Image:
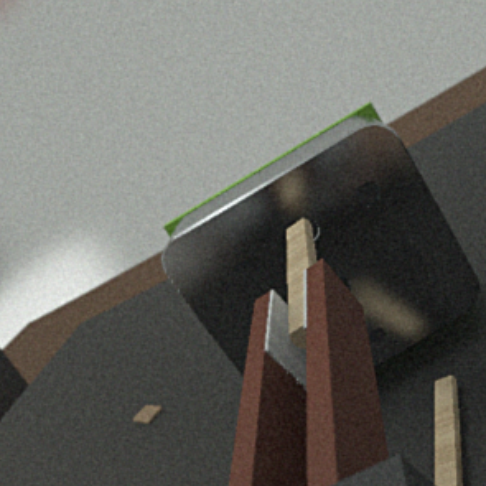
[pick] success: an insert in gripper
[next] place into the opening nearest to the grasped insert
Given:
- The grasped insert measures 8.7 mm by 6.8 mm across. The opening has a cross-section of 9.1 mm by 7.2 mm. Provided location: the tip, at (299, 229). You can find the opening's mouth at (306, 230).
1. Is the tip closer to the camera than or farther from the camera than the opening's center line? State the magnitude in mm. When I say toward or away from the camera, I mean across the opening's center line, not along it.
6.3 mm closer
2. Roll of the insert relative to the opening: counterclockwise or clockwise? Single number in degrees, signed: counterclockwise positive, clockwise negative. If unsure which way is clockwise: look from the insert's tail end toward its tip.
6
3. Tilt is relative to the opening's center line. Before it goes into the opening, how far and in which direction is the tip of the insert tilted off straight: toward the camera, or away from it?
2° toward the camera
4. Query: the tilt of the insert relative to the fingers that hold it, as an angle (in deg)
6
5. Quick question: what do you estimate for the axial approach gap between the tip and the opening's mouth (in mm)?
16.8
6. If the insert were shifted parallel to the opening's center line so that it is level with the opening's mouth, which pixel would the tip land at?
(297, 215)
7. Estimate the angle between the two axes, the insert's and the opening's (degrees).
2
